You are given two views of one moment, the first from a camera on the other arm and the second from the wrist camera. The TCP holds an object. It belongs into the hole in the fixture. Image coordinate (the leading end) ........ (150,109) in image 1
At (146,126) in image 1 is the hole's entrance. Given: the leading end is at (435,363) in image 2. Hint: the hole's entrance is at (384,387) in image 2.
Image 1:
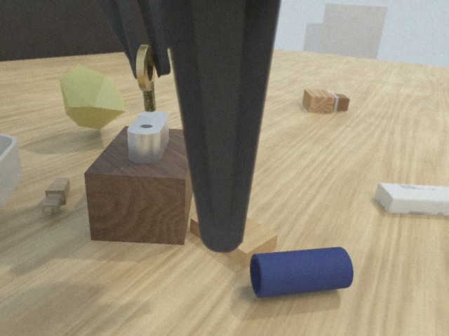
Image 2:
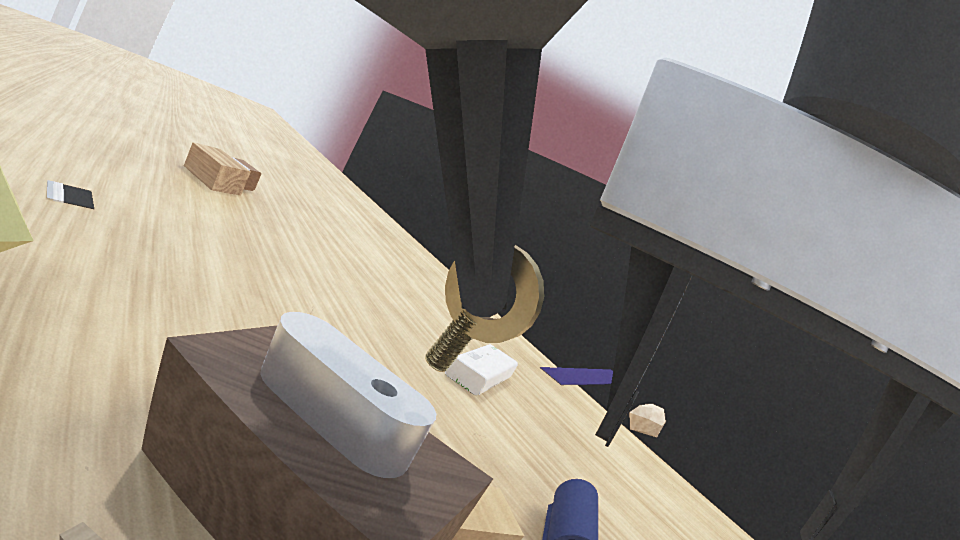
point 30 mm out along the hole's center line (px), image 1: (144,68)
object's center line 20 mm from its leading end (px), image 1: (146,71)
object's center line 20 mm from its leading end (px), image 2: (490,295)
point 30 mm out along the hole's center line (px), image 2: (443,271)
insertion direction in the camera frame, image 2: [-0.47, 0.87, 0.18]
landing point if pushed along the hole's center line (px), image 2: (414,401)
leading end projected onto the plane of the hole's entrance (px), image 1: (150,130)
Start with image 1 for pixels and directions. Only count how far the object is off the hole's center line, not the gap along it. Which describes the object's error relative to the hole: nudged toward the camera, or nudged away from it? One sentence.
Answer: It's nudged toward the camera.
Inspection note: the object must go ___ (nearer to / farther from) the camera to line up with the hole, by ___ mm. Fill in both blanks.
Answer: Farther from, 7.2 mm
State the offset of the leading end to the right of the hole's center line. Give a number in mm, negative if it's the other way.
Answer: 2.3
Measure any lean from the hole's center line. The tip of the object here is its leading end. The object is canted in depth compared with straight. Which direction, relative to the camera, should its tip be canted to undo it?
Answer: Toward the camera
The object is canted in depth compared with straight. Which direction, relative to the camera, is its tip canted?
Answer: Away from the camera
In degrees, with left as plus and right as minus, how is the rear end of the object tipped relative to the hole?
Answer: +4°
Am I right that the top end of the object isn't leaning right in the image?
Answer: Yes
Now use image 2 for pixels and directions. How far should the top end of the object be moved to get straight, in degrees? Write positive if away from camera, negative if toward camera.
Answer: +6°
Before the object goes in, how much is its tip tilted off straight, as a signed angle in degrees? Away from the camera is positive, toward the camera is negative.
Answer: +6°
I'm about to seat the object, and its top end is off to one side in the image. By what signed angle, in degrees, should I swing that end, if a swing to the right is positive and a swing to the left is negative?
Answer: -10°
